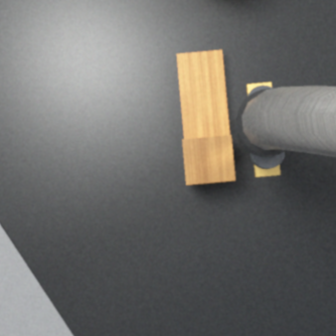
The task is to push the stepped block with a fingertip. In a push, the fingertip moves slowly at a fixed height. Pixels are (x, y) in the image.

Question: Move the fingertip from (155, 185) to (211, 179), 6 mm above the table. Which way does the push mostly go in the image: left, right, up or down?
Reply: right

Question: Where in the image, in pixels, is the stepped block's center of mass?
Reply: (207, 139)

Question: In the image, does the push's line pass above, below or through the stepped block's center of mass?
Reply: Below it

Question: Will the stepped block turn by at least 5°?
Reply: Yes.
